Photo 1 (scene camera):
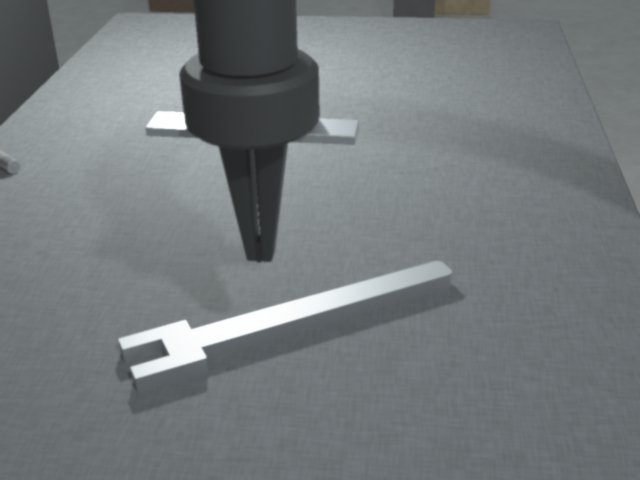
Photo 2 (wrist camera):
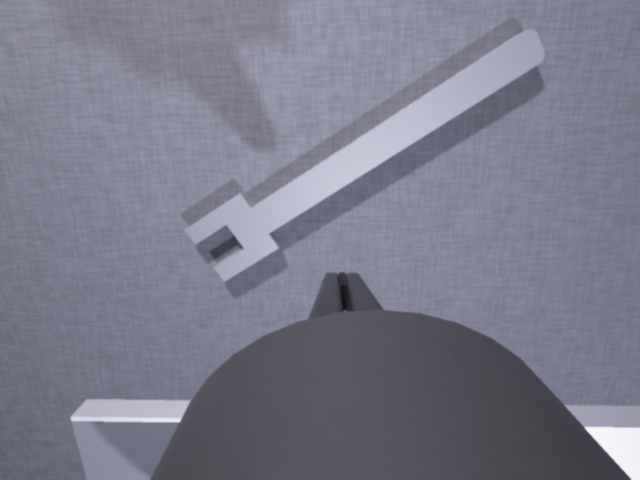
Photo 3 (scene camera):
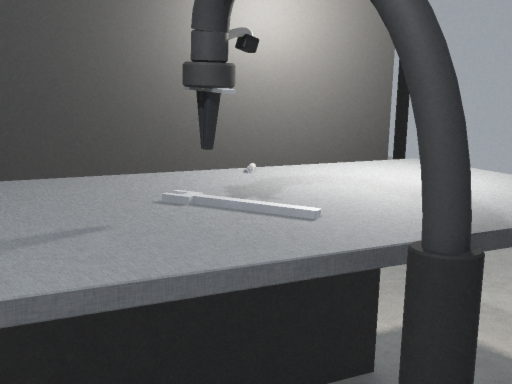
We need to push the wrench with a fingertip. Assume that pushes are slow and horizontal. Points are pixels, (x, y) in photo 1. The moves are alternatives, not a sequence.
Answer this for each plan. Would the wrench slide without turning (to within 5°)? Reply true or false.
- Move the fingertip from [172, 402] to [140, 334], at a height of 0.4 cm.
false
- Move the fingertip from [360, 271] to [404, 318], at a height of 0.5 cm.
false
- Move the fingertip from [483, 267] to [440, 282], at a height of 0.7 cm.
true
